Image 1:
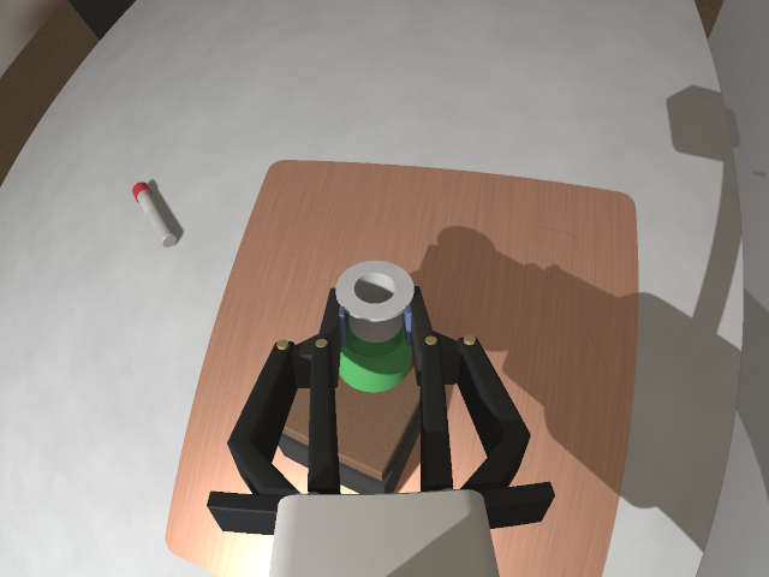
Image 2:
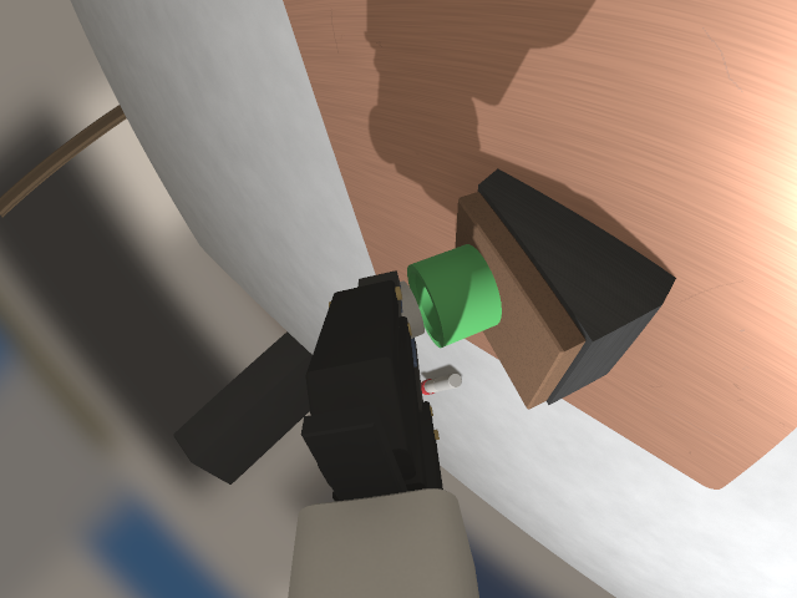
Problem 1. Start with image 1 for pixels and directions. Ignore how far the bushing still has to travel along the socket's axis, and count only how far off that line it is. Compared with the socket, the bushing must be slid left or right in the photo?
Left

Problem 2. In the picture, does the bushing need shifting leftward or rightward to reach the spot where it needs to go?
It needs shifting leftward.
